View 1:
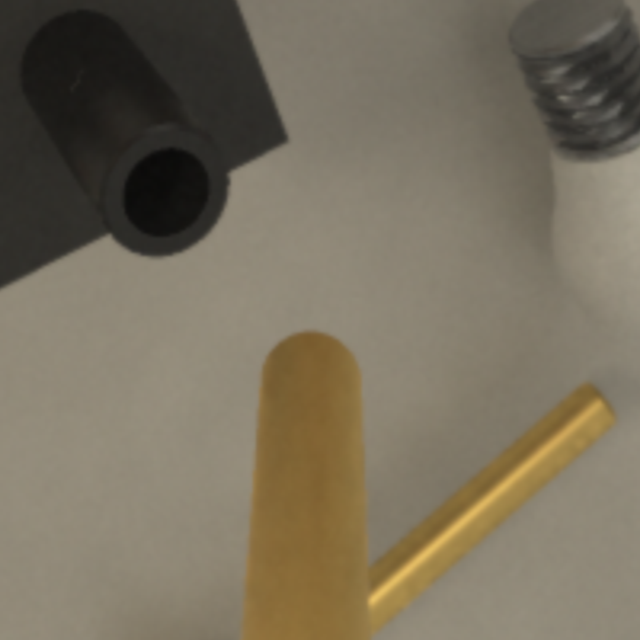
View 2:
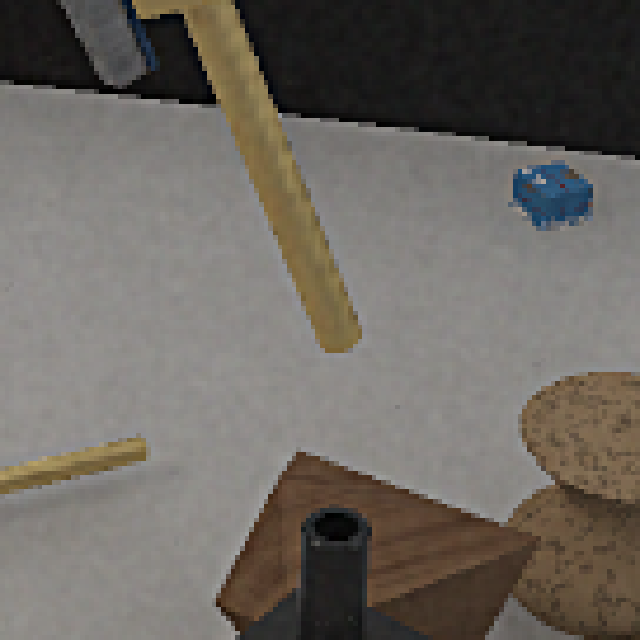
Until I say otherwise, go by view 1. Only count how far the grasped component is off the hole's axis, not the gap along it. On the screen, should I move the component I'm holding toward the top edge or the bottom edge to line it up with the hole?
bottom

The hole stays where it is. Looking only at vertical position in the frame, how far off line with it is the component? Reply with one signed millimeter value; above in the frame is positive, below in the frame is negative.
+1.0 mm

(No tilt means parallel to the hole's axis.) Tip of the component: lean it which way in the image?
Left

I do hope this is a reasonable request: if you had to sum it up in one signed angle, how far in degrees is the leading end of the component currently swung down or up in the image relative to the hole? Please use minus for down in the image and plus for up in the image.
-4°
